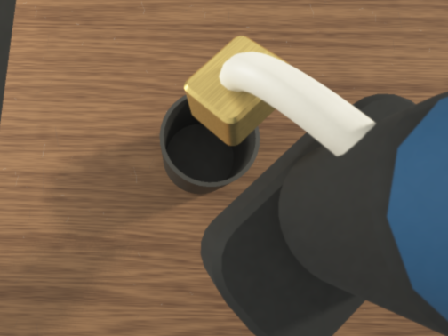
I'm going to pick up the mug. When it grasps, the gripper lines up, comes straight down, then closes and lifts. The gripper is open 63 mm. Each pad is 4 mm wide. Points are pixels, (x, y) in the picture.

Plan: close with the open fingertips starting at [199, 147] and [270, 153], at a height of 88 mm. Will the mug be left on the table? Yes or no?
No
